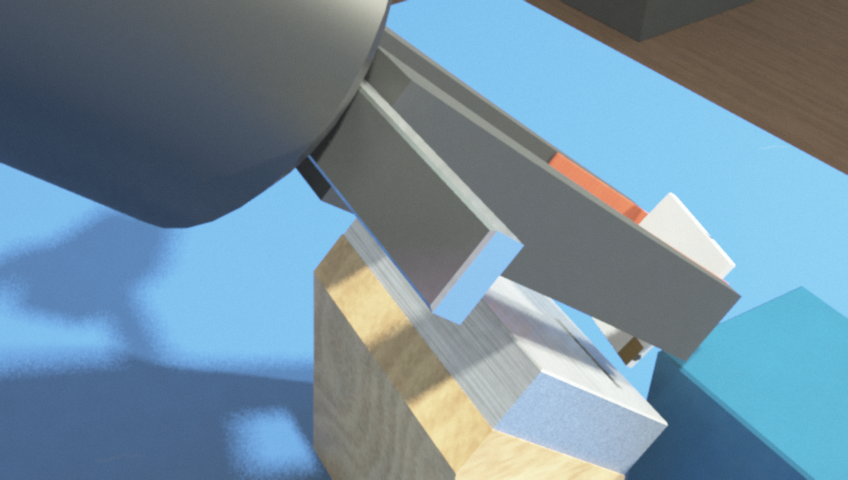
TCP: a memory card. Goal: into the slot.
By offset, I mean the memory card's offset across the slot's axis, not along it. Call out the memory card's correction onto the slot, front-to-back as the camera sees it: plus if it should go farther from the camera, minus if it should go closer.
-12.5 mm
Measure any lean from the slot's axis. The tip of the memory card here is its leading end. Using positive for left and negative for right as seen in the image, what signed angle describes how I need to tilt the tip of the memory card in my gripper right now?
-4°
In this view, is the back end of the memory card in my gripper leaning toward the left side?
No
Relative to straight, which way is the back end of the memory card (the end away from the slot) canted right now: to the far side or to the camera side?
Camera side
